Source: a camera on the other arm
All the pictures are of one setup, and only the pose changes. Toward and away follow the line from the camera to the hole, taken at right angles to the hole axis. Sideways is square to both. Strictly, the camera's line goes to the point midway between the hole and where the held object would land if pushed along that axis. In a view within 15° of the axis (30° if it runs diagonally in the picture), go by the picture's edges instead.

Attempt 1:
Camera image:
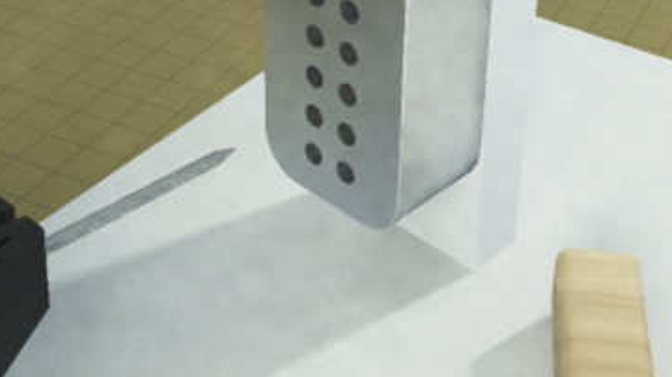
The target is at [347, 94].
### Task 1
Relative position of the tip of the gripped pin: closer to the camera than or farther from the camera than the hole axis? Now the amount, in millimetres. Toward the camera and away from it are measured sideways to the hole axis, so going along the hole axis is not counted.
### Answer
Closer, 1.0 mm

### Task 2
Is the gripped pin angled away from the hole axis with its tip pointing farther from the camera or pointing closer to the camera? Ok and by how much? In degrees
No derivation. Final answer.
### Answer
Farther, 1°

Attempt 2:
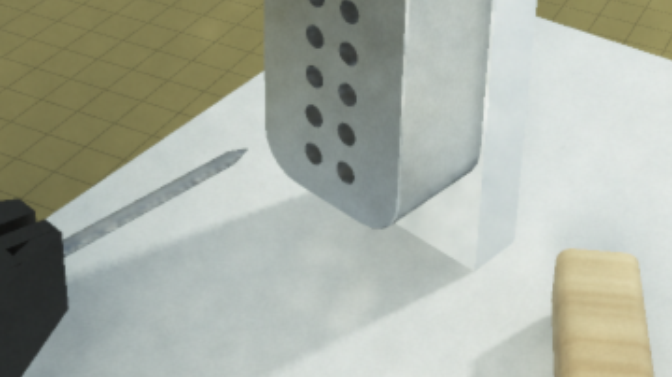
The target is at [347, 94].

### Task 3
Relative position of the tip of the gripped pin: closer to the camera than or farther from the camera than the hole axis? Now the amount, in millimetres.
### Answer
0.0 mm

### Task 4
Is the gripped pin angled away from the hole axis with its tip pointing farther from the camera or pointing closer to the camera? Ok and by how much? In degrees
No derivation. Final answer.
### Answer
0°

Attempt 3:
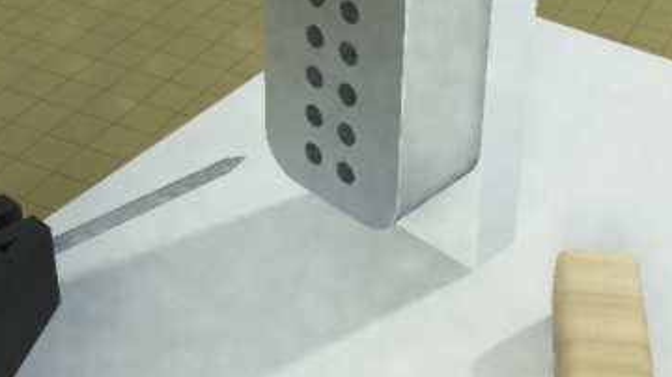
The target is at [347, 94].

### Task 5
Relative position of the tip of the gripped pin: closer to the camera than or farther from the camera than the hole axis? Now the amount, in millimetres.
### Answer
Farther, 0.6 mm

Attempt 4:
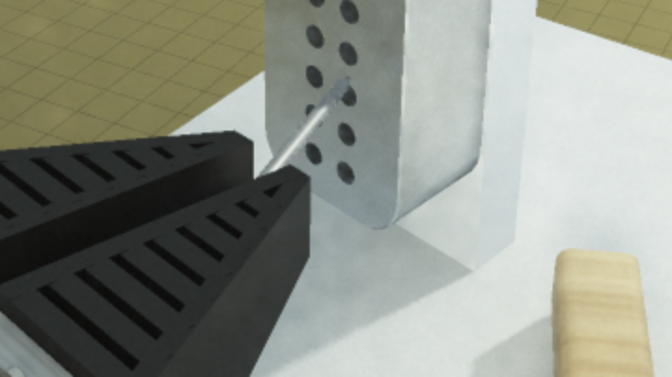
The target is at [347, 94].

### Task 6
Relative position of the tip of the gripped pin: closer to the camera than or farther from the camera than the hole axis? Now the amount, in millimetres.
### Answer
Closer, 9.2 mm

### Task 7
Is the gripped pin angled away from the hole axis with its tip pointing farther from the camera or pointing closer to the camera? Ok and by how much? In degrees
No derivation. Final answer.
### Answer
Farther, 22°

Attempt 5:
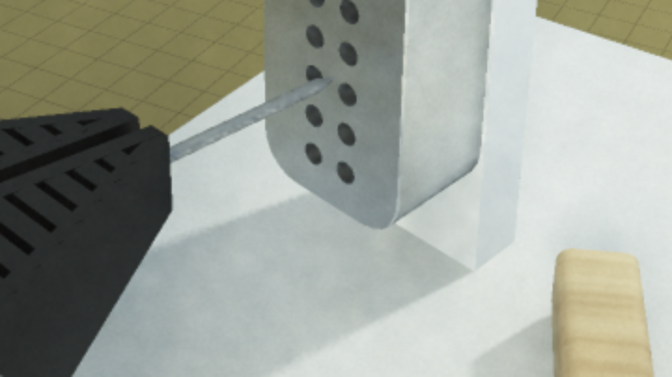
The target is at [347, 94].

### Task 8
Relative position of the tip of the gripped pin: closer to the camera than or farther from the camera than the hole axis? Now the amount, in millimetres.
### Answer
Closer, 3.7 mm

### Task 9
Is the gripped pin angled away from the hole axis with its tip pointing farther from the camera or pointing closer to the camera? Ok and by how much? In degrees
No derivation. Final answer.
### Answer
Closer, 1°

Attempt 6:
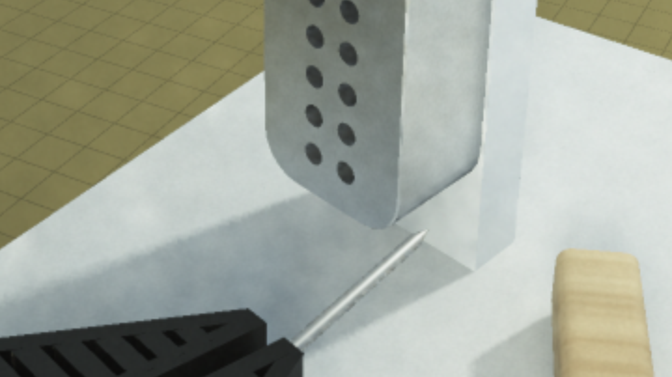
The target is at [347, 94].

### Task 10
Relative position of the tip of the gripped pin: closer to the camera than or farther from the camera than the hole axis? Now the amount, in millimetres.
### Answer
Closer, 11.0 mm

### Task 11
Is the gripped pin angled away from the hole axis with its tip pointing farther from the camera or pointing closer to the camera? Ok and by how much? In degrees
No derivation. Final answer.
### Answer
Farther, 3°

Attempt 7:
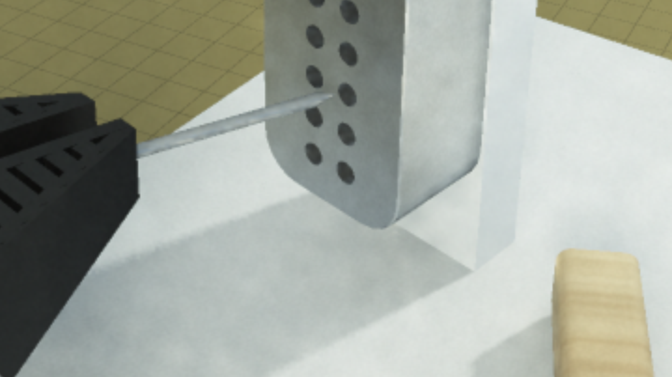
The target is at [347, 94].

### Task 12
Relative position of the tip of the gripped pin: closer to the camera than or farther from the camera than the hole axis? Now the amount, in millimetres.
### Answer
Farther, 0.1 mm

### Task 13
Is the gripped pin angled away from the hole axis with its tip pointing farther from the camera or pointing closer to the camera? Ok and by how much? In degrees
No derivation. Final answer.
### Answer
Closer, 18°

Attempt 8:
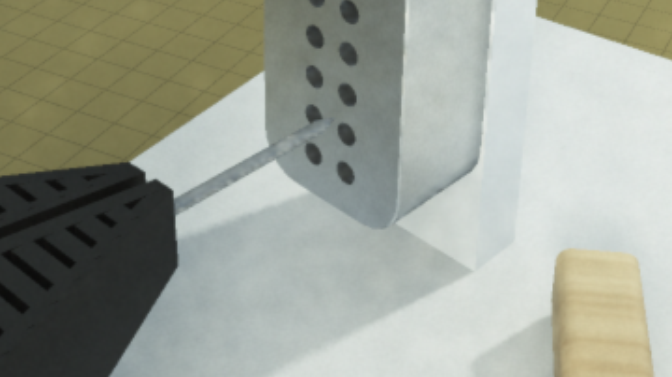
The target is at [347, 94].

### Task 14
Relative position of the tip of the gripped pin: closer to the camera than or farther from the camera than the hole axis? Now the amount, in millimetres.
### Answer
Closer, 3.0 mm

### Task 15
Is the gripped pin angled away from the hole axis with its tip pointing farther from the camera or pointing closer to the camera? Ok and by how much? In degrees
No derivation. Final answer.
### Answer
0°
